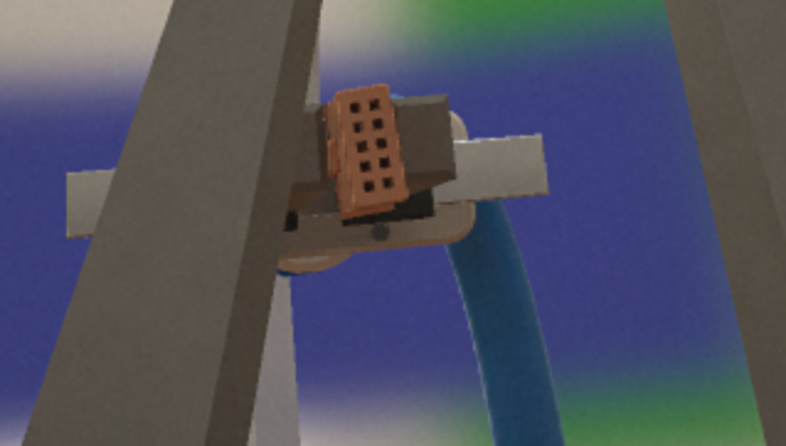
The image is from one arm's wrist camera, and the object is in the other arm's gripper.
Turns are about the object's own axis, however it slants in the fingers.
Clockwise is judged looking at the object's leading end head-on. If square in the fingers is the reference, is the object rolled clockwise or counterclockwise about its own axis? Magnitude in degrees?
counterclockwise, 5.2°
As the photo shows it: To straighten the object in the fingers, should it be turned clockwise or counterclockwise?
clockwise
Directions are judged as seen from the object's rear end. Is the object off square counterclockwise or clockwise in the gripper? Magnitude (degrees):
clockwise, 5.2°
